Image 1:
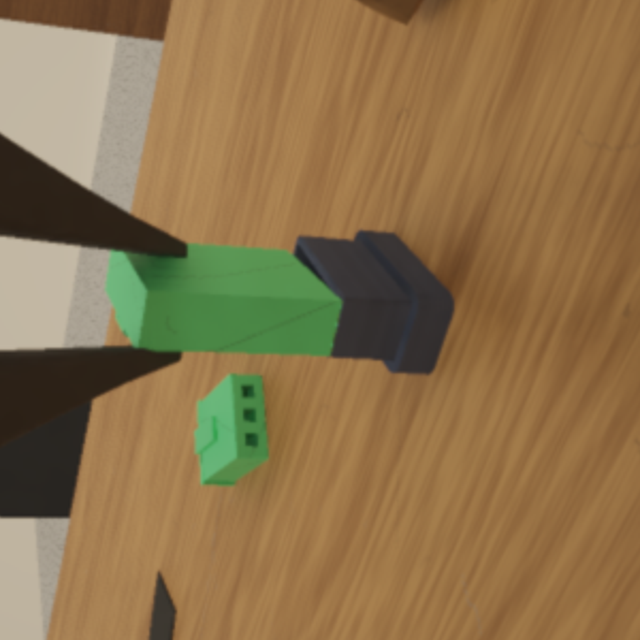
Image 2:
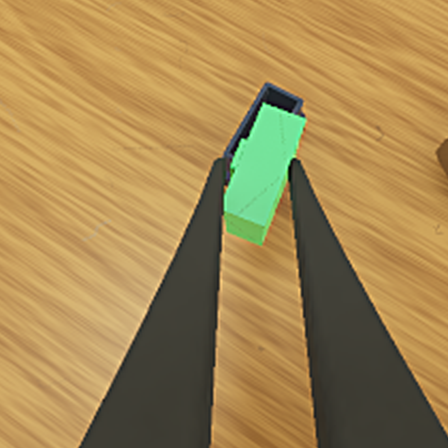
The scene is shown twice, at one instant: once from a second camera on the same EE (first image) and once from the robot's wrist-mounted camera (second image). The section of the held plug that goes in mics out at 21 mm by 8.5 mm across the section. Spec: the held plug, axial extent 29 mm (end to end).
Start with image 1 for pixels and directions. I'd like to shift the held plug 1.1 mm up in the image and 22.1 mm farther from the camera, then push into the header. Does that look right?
Not yet. Swing the held plug's back end 2° farther from the camera, pivoting on its leading end. Turn it 7° clockwise, as seen from its back end. Then make that move, and push it straight in.

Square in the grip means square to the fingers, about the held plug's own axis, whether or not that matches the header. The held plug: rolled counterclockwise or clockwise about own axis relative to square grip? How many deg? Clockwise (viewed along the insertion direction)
22° clockwise

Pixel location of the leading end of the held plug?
(308, 299)

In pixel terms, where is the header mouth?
(310, 293)

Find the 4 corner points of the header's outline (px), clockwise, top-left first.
(297, 242), (338, 300), (325, 348), (286, 286)

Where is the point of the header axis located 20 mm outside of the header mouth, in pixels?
(201, 285)

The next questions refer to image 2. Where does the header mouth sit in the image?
(264, 126)

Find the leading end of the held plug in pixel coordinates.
(260, 198)

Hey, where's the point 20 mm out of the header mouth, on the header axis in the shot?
(268, 93)

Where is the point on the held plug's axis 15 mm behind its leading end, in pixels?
(262, 181)

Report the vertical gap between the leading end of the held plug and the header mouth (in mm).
9.7

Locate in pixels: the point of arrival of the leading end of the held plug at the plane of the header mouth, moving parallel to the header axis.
(259, 208)

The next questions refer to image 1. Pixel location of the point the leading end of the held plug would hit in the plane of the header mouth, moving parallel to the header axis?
(367, 304)
